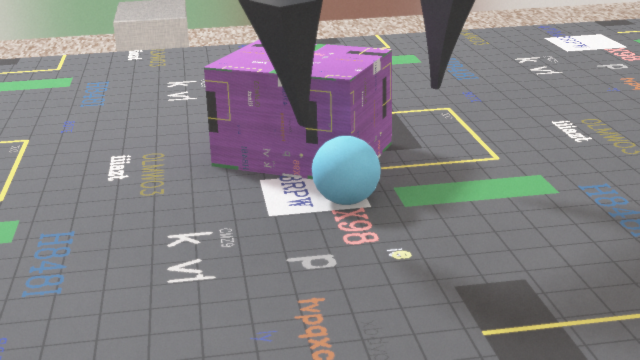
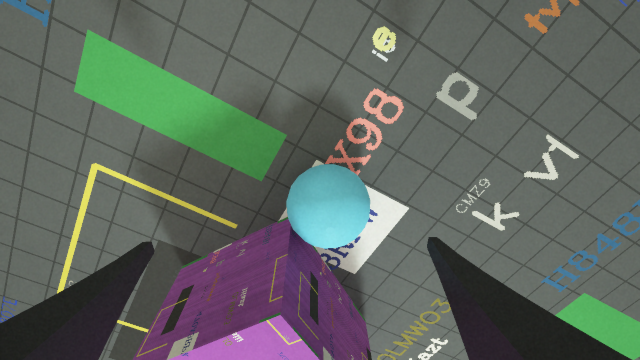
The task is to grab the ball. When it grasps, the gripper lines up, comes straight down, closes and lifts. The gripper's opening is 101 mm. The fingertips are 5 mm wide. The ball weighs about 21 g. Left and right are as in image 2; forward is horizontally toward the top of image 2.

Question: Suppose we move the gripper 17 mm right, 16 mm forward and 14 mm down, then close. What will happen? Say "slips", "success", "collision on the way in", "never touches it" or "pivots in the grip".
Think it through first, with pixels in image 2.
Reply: Open fingertips: (204, 190) and (466, 186)
Their height above the table: 44 mm
Way in: clear.
Between the pads: nothing. They close 23 mm short of it.
Answer: never touches it
